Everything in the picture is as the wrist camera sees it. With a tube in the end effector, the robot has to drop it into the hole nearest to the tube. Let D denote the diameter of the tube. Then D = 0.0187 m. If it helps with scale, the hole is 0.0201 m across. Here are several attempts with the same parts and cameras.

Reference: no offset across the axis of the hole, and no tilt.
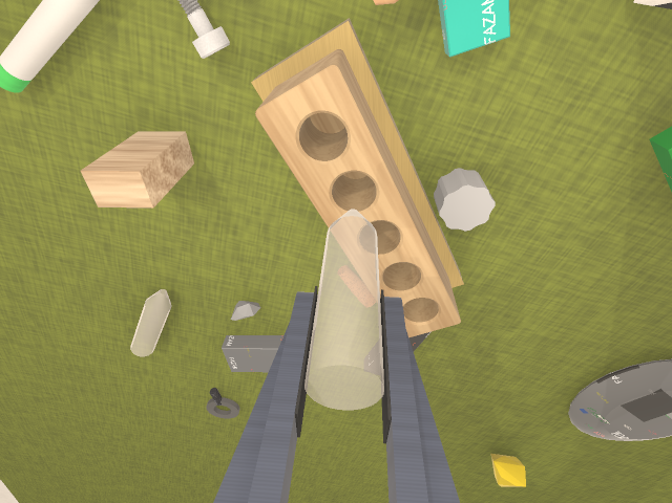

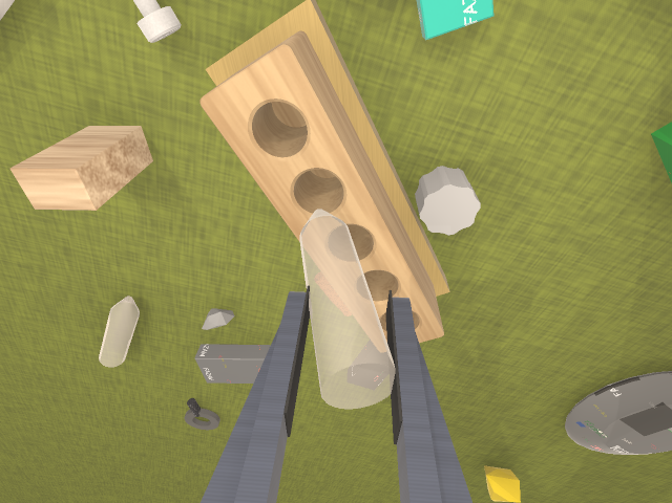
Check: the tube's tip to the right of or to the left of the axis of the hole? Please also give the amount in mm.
2 mm right
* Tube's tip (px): (319, 213)

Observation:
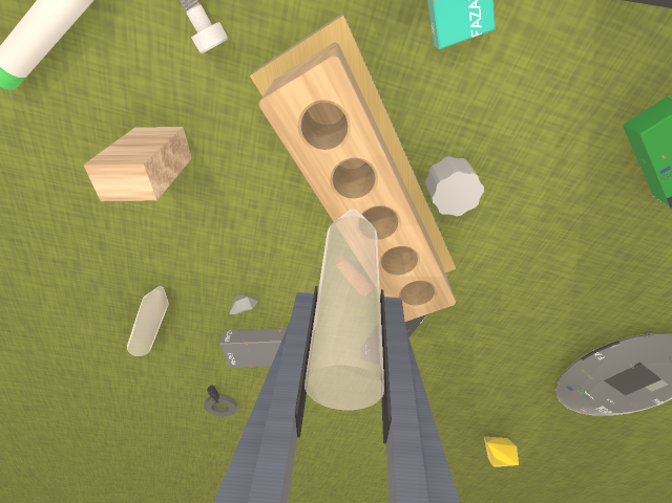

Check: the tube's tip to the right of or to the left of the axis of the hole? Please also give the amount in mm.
1 mm left
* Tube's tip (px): (353, 213)

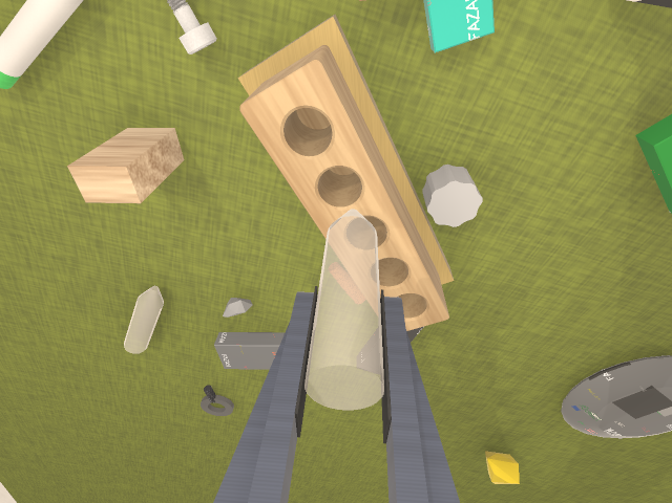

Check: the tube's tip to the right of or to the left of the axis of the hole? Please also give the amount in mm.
7 mm right

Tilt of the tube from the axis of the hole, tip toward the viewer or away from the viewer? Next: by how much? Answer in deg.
0 deg
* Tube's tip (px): (353, 213)

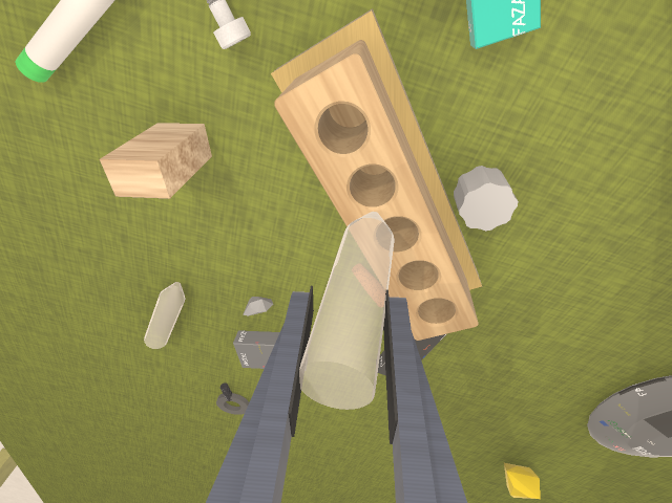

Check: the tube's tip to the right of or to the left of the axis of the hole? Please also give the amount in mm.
1 mm right

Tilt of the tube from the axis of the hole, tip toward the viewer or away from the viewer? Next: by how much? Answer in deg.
0 deg
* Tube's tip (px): (373, 216)

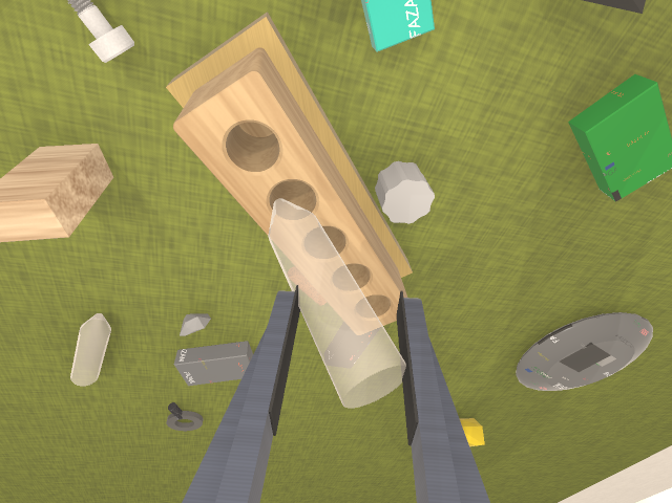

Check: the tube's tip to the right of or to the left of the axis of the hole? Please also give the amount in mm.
5 mm left

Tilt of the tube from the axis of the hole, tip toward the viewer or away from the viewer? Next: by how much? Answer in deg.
4 deg toward
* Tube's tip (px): (279, 203)

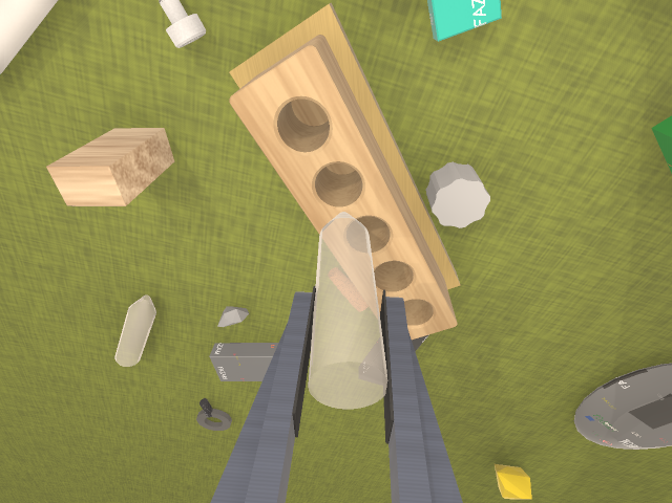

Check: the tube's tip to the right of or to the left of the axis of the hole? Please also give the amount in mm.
3 mm right

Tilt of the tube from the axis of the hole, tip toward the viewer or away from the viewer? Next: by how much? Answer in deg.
1 deg away
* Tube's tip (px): (343, 216)

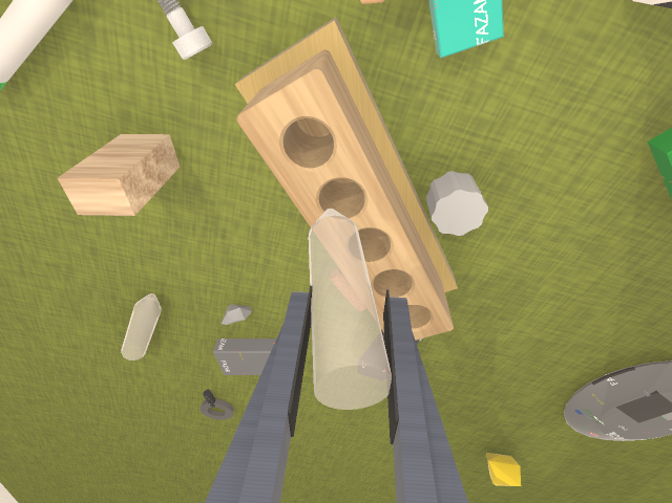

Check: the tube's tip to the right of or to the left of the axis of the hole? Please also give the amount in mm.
4 mm left

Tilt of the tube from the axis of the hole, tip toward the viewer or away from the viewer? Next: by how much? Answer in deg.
2 deg away
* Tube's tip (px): (330, 213)
